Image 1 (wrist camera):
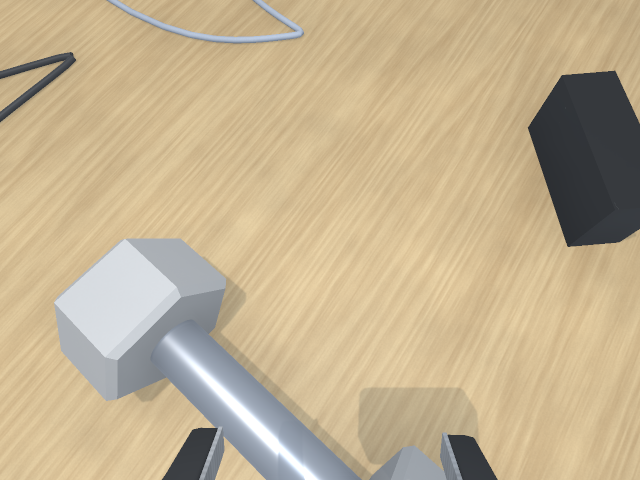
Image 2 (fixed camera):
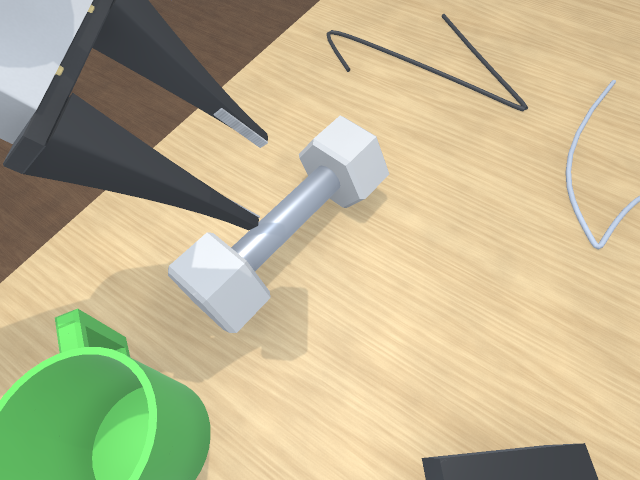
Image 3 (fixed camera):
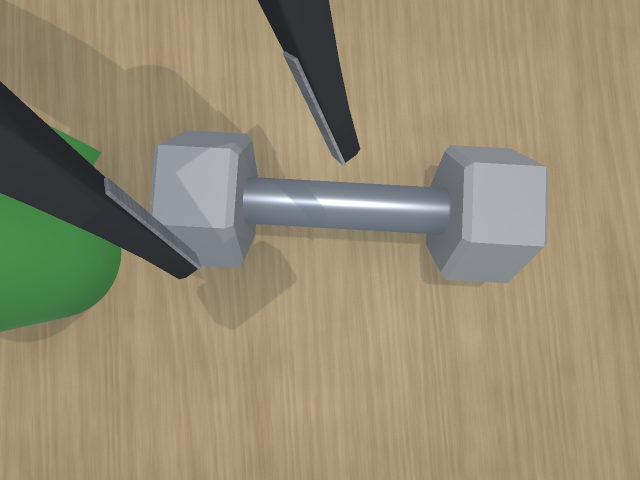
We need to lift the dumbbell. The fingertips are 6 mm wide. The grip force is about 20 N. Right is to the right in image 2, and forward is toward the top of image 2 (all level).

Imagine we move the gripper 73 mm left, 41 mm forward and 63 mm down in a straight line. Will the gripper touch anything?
No.
